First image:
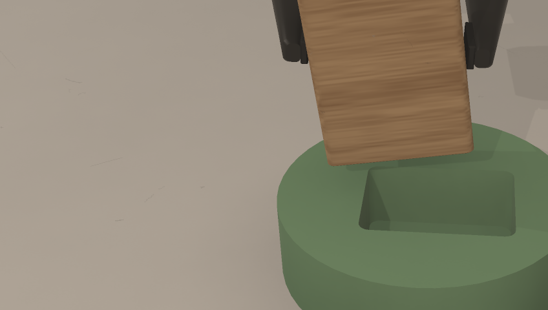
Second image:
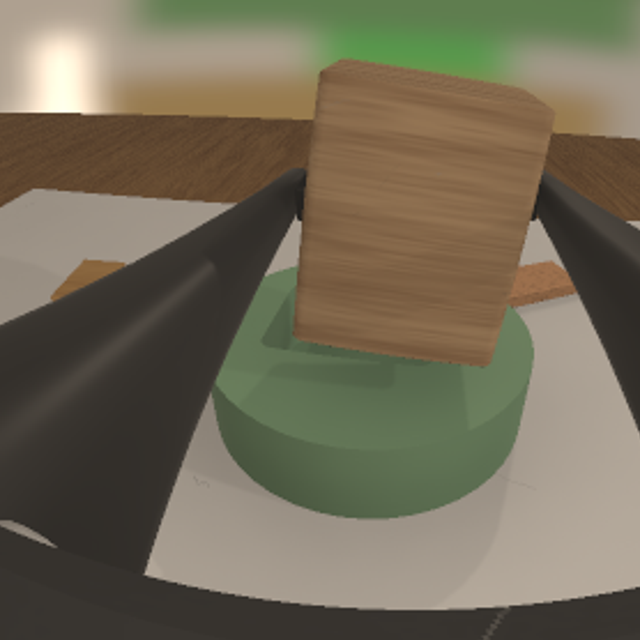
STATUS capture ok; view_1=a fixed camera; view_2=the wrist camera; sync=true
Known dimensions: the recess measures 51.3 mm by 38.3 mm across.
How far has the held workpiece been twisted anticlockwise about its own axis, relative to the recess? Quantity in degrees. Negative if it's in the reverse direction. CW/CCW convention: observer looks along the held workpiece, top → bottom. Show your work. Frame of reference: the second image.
Across its bottom, its midline runs from (304, 301) to (483, 328)
Matched to the recess, that would run from (306, 298) to (484, 331)
So it's rolled about 4° anticlockwise
Answer: 4
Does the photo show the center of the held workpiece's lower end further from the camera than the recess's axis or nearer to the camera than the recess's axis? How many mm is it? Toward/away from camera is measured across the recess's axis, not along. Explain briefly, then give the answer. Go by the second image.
The second image: bottom at (394, 316), recess at (354, 322)
The first image: bottom at (399, 132), recess at (438, 199)
Let g be the gap along the axis, d the offset away from the second image's camera, and s the offset to the right in the second image
s ≈ 11.7 mm
In the second image it looks 1.8 mm out along the axis: 0.84 g + 0.55 d - 0.02 s = 1.8
In the first image it looks 23.4 mm out along the axis: 0.82 g - 0.57 d - 0.06 s = 23.4
Solving: g = 15.5 mm, d = -20.0 mm
Answer: nearer, 20.0 mm
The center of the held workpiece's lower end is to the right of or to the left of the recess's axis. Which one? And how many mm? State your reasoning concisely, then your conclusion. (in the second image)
Bottom at (394, 316), recess at (354, 322)
Gap along the axis ≈ 15.4 mm
Pushed straight in, it lands at (392, 361)
Its miss has a component of 39.1 px to the right
Scale that way ≈ 3.33 px/mm
Offset = 39.1 / 3.33 = 11.7 mm
Answer: right, 11.7 mm
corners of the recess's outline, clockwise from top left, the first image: (369, 165), (514, 171), (516, 237), (357, 229)
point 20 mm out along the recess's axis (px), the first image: (439, 150)
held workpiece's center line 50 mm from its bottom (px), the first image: (381, 2)
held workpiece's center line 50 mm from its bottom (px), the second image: (426, 137)
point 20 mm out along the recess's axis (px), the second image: (354, 266)
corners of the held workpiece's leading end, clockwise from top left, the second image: (315, 270), (477, 295), (491, 368), (290, 339)
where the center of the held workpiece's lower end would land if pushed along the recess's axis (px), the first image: (400, 168)
